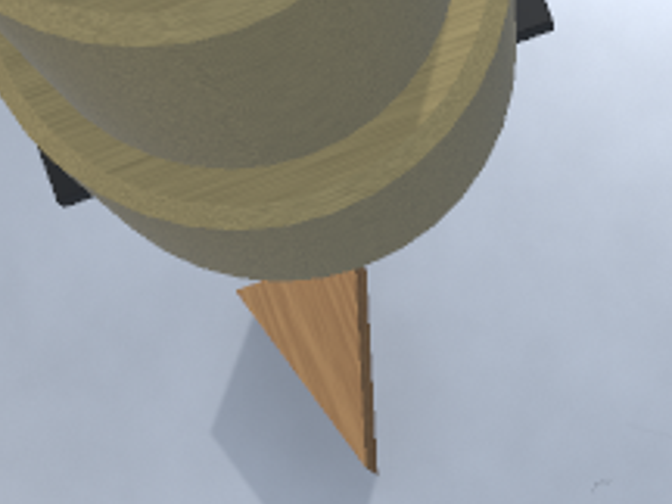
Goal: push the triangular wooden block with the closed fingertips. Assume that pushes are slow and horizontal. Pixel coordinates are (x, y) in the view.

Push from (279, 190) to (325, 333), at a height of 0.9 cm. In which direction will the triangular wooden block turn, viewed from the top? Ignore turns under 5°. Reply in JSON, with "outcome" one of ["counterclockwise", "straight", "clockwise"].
{"outcome": "straight"}
